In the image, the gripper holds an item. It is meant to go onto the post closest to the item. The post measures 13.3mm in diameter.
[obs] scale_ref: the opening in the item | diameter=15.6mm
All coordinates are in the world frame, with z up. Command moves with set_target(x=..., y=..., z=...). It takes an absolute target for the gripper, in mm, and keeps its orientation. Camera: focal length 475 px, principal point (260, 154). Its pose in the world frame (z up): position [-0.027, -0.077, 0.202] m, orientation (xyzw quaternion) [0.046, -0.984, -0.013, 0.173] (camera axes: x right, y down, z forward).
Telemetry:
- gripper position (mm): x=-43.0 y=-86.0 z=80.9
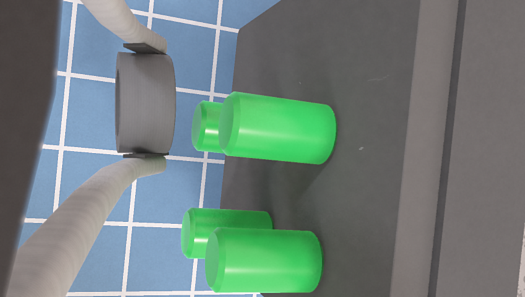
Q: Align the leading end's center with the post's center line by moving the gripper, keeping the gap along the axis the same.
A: set_target(x=-43.0, y=-82.2, z=72.6)
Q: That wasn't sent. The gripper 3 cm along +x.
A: set_target(x=-13.0, y=-86.0, z=80.9)
